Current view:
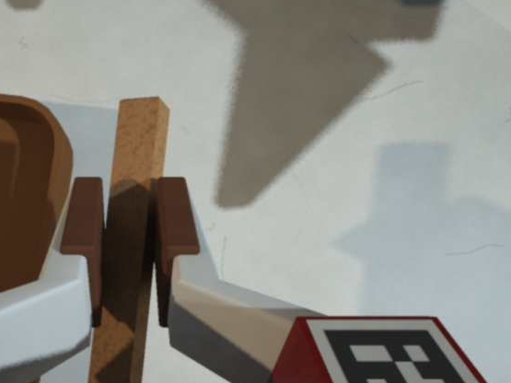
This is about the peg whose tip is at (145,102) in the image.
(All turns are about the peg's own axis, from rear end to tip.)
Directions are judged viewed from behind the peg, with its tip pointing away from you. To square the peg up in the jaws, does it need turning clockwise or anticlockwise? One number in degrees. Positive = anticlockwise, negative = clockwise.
-25
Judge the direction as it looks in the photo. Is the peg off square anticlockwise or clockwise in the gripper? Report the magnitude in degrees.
25 degrees anticlockwise
